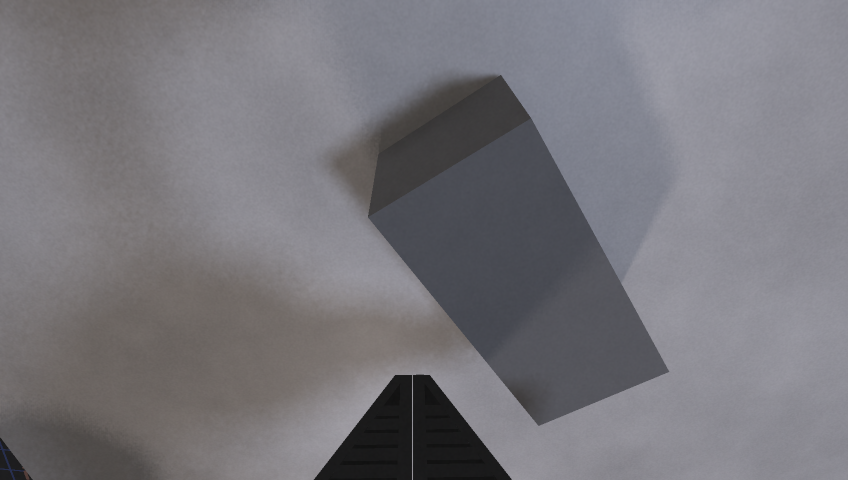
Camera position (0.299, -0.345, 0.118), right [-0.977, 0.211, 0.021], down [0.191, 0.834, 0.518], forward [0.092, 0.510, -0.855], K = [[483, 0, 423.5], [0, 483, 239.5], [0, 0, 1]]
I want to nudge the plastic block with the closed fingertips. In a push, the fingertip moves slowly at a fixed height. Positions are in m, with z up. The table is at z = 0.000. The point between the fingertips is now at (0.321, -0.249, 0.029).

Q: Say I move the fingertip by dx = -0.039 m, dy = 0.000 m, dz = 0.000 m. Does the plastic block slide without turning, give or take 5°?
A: No

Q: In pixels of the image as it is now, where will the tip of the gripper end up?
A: (560, 358)

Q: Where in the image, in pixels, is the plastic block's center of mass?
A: (520, 260)

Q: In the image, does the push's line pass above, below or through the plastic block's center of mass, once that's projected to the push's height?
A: Below it
